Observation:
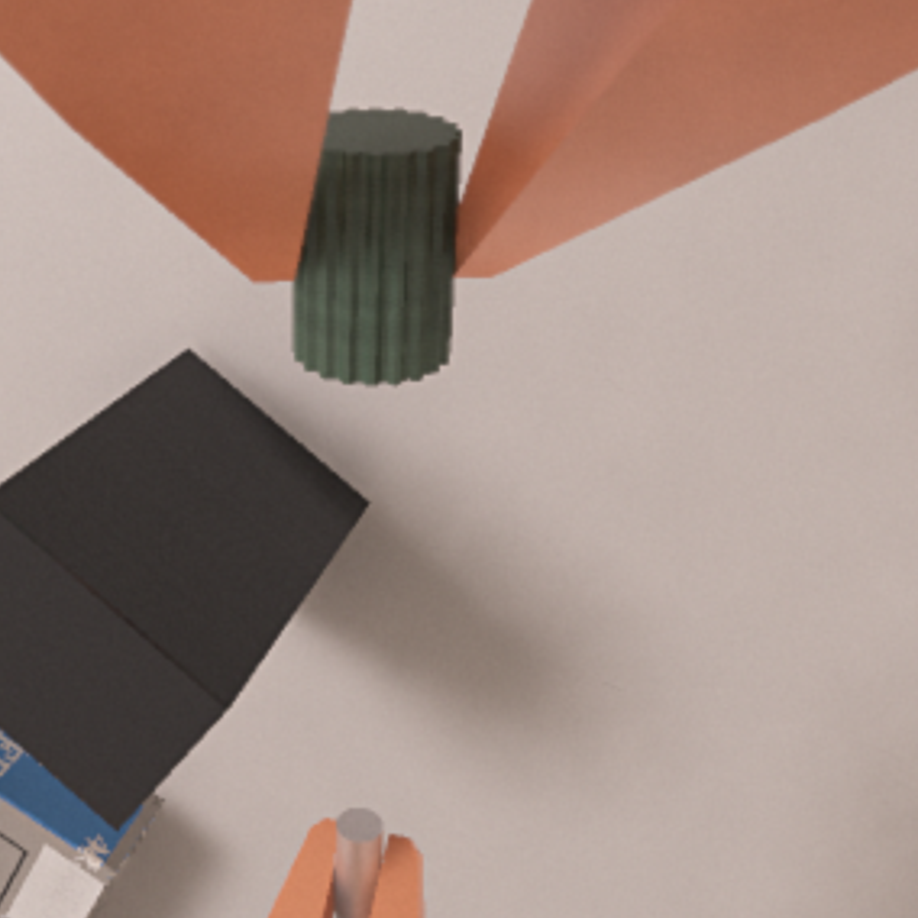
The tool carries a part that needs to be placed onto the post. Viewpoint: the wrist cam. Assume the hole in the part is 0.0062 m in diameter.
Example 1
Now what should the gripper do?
It's lined up and straight, so slide it straight on.

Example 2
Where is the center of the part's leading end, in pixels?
[371, 351]

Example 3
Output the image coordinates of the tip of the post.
[359, 824]

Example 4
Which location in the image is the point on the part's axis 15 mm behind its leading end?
[374, 213]

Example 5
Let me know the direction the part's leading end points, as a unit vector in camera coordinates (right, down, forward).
[0.00, 0.90, 0.44]

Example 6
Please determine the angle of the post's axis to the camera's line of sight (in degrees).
46

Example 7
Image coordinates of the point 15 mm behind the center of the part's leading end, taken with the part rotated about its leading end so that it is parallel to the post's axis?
[374, 213]

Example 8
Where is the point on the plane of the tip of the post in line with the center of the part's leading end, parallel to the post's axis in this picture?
[359, 824]
